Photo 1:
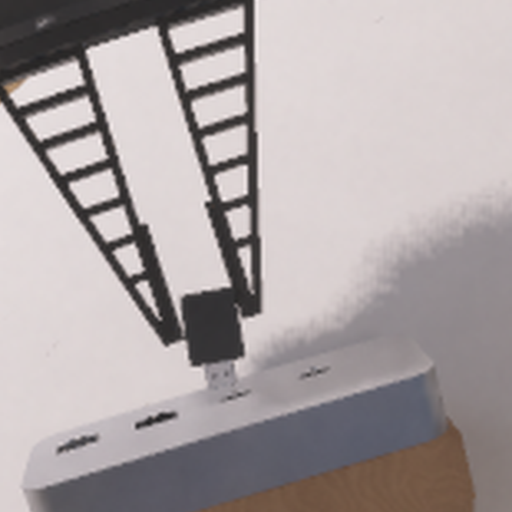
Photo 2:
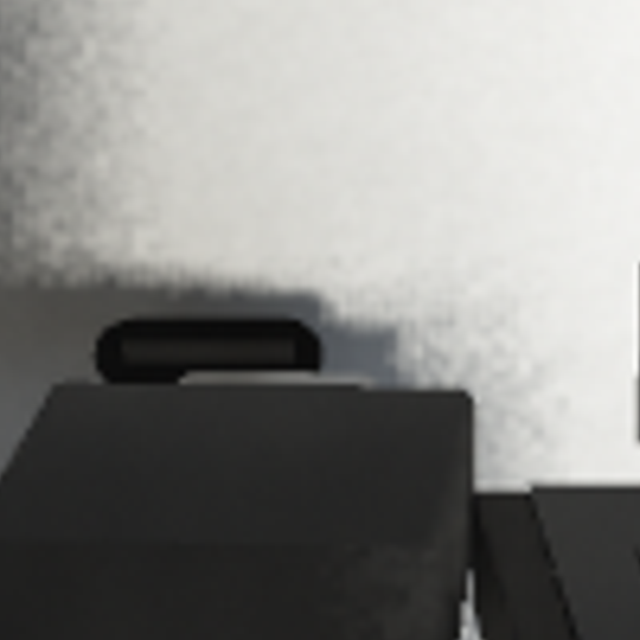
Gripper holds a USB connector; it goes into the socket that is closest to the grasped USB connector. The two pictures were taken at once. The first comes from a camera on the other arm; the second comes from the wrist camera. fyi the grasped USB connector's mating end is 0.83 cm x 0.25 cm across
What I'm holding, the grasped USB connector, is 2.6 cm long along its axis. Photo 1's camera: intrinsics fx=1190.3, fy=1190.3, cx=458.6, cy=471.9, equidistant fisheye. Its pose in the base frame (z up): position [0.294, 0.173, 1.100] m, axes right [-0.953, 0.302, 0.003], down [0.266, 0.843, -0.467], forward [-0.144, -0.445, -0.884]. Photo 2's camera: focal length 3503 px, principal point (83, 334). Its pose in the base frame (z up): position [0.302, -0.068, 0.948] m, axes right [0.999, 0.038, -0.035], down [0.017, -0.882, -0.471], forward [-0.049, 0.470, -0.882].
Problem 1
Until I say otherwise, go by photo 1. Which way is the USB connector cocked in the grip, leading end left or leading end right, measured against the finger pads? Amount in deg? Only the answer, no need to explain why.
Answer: 9 degrees left
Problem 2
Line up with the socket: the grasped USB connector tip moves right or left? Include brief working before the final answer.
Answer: Leading end at (222, 385), socket at (235, 396)
Gap along the axis ≈ 3.8 mm
Pushed straight in, it lands at (226, 398)
Its miss has a component of 9.7 px left
Scale that way ≈ 3.66 px/mm
Offset = 9.7 / 3.66 = 2.7 mm
Final answer: right
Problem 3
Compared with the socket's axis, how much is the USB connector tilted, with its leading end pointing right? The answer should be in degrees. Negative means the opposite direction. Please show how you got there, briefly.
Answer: Leading end at (222, 385)
20 mm back along its center line: (209, 314)
If it were straight, that would be at (202, 316)
The difference has a component of 7.9 px right
At about 3.73 px/mm, that's 7.9 / 3.73 = 2.1 mm
Its back end leans asin(2.1 / 20) = 6° that way, so its leading end points left
Final answer: -6
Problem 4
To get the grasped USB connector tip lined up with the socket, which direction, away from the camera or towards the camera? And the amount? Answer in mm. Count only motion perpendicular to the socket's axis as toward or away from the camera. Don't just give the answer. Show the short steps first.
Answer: Photo 1: leading end at (222, 385), socket at (235, 396)
Photo 2: leading end at (278, 402), socket at (208, 356)
Let g be the gap along the axis, d the offset away from photo 1's camera, and s the offset to the right in photo 1
s ≈ -2.6 mm
In photo 1 it looks 3.9 mm out along the axis: 0.96 g + 0.27 d = 3.9
In photo 2 it looks 1.7 mm out along the axis: 0.23 g + 0.97 d + 0.02 s = 1.7
Solving: g = 3.8 mm, d = 0.9 mm
Final answer: 0.9 mm towards
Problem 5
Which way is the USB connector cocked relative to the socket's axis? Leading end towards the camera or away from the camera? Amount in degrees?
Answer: 1 degree towards
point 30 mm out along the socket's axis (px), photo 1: (205, 292)
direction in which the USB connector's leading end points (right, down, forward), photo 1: [0.11, 0.93, 0.34]
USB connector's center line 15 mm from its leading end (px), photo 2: (239, 518)
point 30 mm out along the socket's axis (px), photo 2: (207, 584)
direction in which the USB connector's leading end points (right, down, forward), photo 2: [0.14, -0.24, 0.96]
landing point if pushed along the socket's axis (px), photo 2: (277, 379)
